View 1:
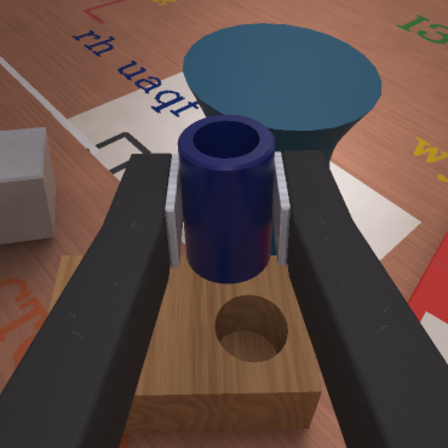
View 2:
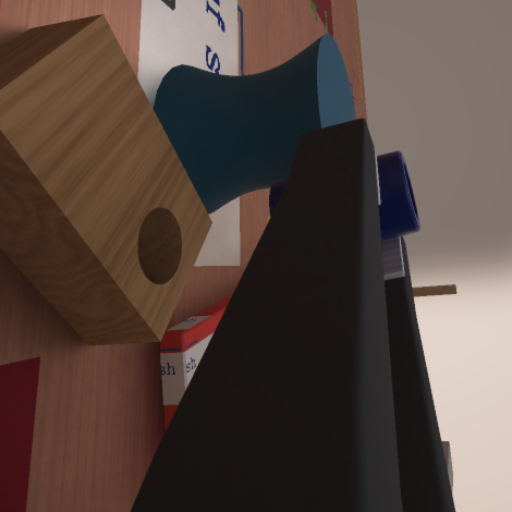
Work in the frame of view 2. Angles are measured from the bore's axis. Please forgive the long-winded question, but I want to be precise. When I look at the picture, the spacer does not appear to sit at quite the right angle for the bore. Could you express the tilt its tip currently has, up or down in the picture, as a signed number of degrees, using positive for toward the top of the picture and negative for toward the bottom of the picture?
-7°
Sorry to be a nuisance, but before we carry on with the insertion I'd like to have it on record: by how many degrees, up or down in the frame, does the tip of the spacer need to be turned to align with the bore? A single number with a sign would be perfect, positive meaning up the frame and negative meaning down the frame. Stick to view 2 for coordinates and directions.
+7°
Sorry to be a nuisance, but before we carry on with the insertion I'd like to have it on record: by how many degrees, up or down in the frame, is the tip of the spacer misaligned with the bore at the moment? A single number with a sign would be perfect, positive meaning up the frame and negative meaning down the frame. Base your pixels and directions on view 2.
-7°
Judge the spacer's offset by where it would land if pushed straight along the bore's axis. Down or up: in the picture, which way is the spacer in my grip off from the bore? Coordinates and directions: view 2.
up
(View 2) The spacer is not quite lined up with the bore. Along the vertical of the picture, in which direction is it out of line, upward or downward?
Upward
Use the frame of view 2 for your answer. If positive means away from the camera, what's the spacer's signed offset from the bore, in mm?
-10 mm
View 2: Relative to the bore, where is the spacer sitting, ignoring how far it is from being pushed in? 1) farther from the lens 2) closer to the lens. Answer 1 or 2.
2
